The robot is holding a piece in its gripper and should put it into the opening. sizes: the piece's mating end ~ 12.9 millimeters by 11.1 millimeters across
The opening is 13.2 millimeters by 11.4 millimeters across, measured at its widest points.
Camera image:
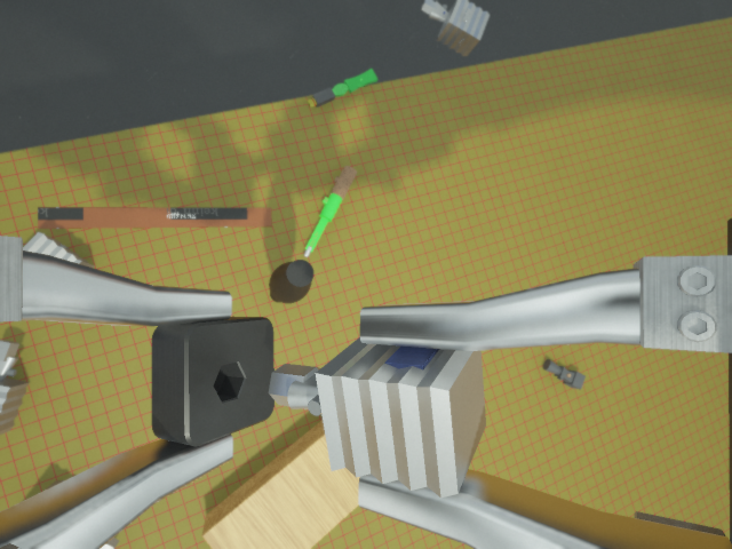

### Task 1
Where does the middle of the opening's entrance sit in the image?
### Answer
(230, 381)
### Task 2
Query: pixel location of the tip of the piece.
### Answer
(280, 383)
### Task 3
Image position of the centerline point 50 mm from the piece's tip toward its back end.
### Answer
(430, 404)
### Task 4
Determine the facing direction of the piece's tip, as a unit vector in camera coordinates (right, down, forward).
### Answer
[-0.88, 0.00, 0.47]
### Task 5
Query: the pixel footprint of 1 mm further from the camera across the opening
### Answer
2.3
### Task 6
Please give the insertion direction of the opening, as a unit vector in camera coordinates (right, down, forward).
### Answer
[-0.87, 0.03, 0.49]
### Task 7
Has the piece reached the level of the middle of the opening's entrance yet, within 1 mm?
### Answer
no
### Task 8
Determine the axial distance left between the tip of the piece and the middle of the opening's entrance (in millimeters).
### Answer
16 mm
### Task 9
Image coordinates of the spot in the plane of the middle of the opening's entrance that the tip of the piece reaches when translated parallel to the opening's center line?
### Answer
(243, 379)
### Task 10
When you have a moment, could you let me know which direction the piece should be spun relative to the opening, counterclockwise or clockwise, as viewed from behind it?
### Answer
Clockwise
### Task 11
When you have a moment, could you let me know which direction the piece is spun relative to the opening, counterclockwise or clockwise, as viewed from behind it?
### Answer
Counterclockwise
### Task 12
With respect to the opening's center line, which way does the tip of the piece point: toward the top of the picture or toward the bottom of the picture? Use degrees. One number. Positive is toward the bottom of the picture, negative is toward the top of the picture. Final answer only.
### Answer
-1.3
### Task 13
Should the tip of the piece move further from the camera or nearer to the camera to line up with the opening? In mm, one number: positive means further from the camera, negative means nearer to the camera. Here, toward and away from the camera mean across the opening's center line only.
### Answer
-6
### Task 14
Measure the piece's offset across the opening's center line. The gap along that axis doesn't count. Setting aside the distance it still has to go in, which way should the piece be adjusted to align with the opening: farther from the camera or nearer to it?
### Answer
Nearer
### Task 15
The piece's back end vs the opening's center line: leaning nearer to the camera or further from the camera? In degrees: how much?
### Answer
further, 2.0 deg
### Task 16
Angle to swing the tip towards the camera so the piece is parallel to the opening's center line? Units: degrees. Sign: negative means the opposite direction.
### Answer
-2.0
